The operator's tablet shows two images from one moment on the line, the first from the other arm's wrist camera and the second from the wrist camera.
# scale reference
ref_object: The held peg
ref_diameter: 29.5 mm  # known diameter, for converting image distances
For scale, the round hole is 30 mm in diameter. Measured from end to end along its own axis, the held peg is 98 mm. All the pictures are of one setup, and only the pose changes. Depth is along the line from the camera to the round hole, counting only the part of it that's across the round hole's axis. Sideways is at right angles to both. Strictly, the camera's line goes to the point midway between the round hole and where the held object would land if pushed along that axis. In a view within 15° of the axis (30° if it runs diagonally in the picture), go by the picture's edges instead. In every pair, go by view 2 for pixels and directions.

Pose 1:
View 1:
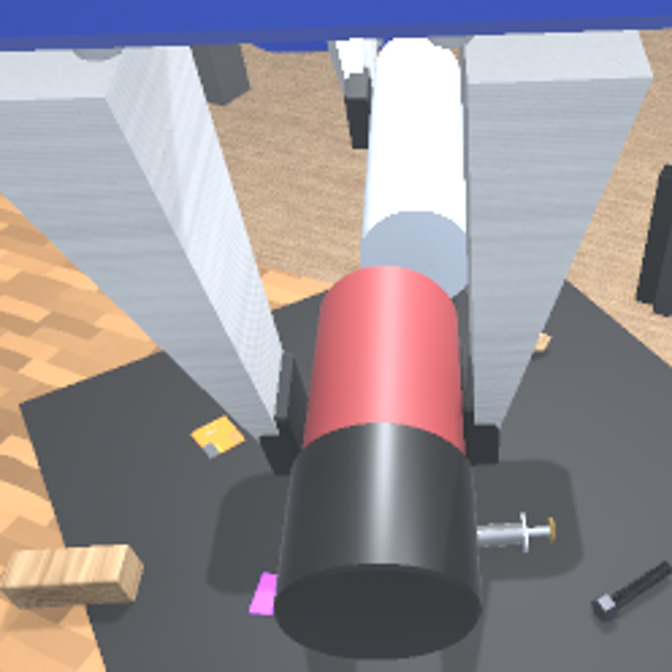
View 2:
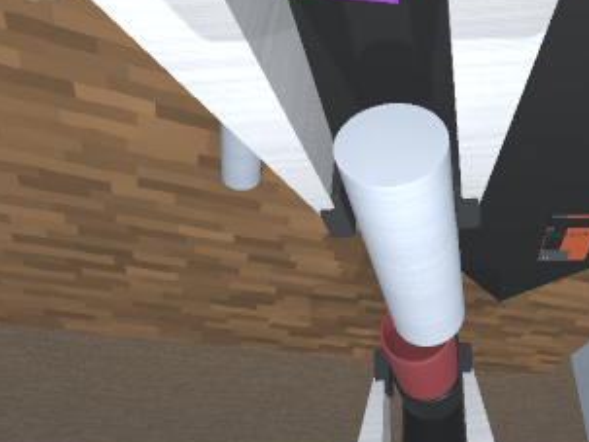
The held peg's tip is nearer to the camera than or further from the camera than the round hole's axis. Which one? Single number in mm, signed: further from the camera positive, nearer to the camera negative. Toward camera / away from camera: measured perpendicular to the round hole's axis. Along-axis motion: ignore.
-4.1
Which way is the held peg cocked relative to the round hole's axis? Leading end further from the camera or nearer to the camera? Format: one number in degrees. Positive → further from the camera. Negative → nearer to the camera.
1
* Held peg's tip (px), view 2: (428, 312)

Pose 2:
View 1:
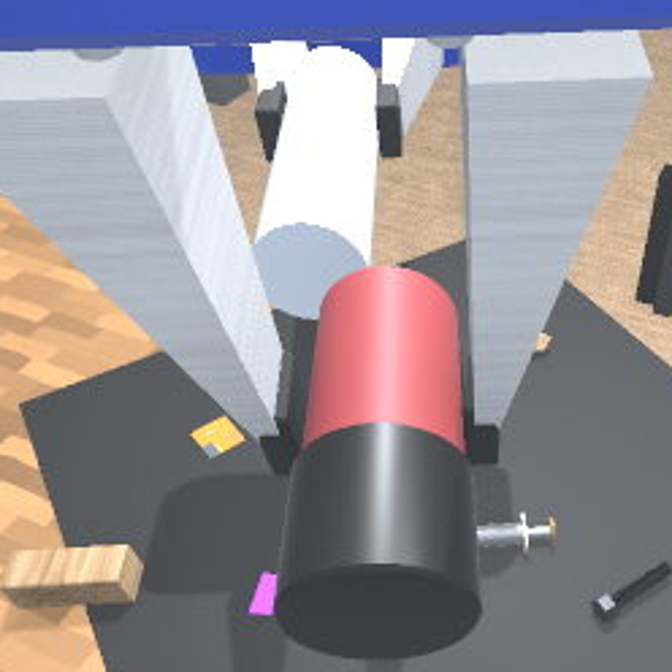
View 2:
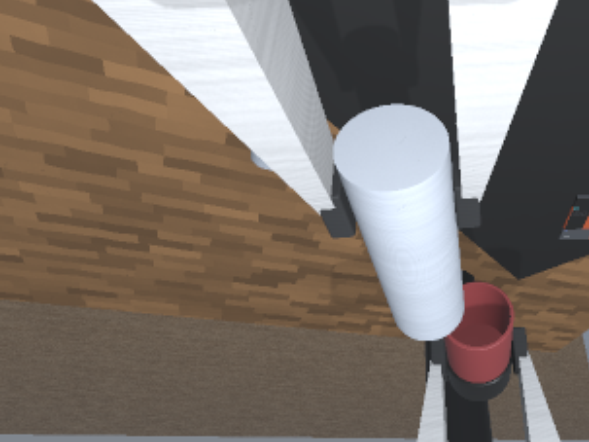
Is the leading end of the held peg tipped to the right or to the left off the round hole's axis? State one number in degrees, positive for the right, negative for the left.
0
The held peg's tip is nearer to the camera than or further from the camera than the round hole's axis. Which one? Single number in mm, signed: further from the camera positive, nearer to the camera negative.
-1.0
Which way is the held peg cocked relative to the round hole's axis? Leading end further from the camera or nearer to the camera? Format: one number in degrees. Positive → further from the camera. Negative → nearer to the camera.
0
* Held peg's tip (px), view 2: (428, 306)

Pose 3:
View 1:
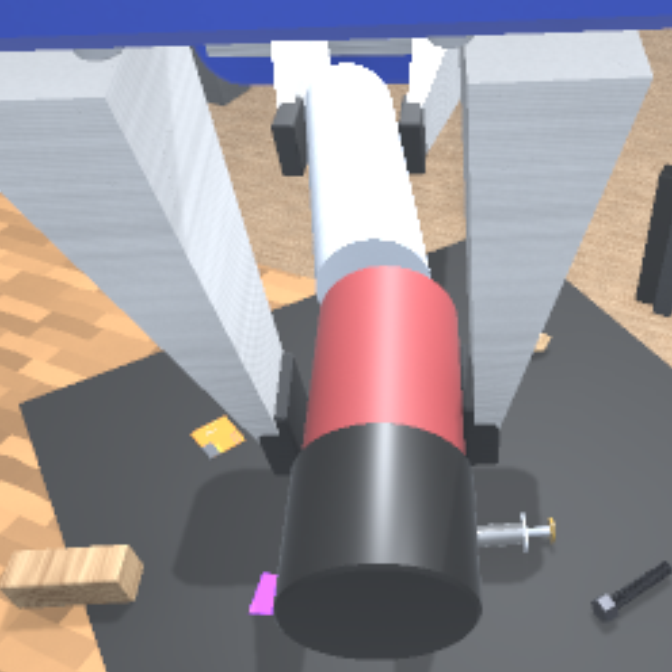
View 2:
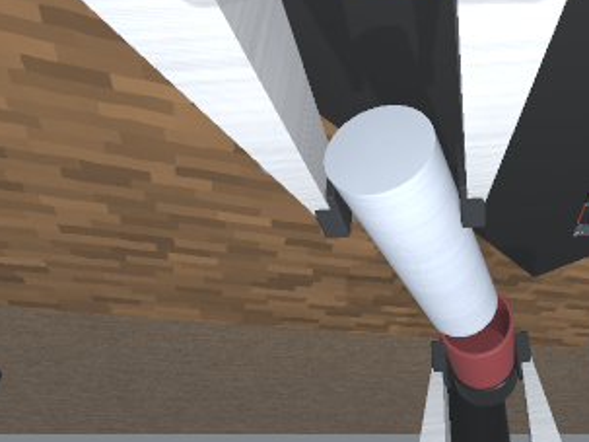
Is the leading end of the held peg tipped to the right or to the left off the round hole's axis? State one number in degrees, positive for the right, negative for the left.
7
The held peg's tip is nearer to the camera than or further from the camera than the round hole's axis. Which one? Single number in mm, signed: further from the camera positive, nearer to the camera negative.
2.4
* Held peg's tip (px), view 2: (462, 302)

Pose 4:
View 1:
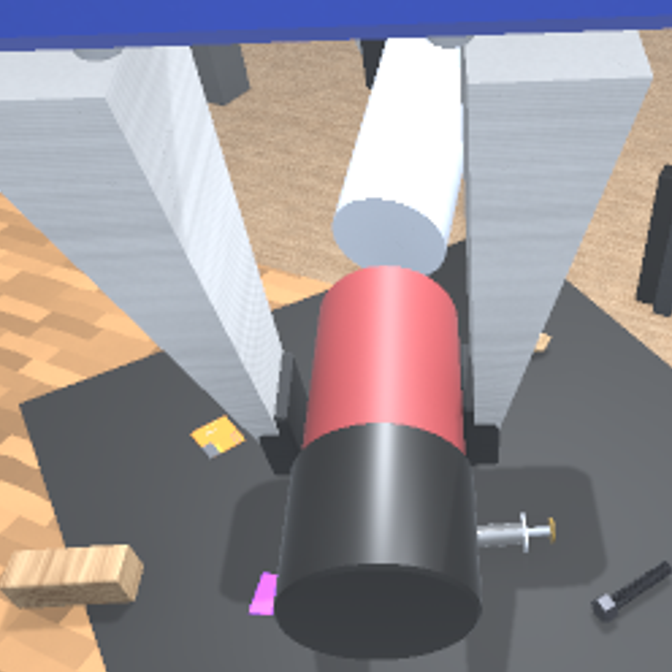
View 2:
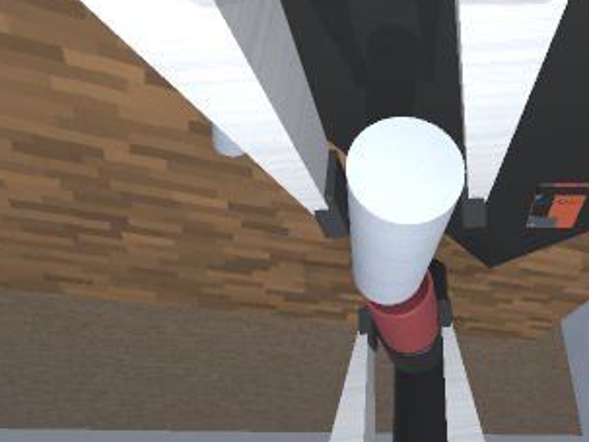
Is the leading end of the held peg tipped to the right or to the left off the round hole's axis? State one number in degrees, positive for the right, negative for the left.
-7
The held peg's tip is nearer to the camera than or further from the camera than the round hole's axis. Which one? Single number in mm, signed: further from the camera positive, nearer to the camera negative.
-5.3
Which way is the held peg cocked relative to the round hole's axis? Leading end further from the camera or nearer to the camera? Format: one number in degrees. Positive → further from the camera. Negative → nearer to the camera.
17
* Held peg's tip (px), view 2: (388, 270)

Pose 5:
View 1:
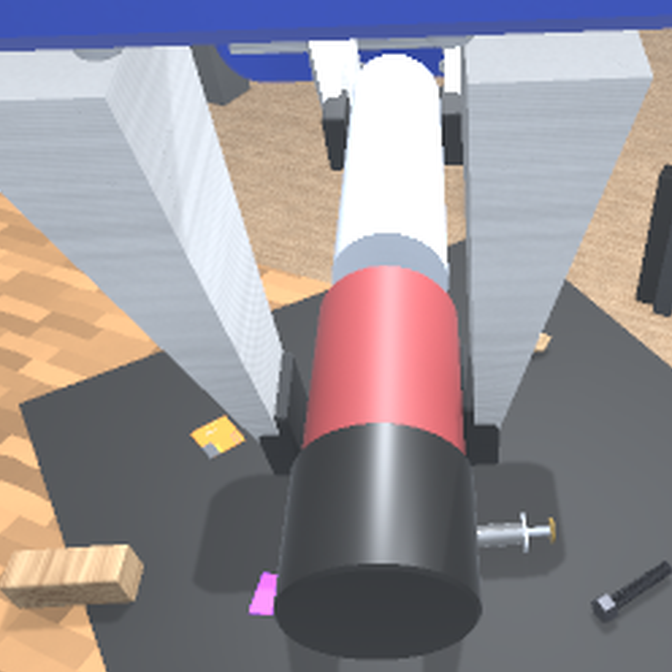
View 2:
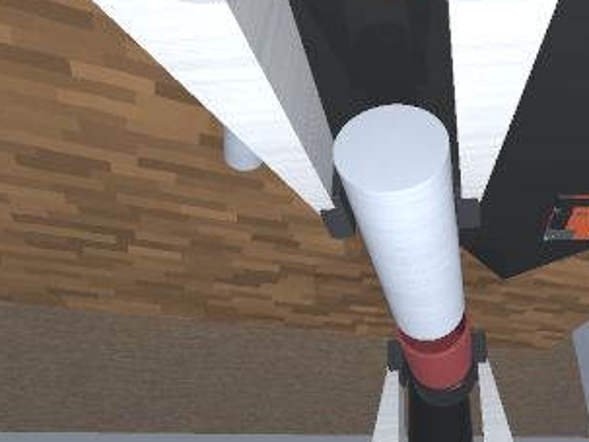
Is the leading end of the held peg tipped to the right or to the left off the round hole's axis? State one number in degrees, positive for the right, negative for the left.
0
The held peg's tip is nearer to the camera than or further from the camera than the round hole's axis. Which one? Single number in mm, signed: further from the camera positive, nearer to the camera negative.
0.0
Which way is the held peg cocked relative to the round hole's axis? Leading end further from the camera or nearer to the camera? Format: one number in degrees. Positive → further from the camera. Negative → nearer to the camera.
0
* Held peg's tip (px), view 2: (428, 306)
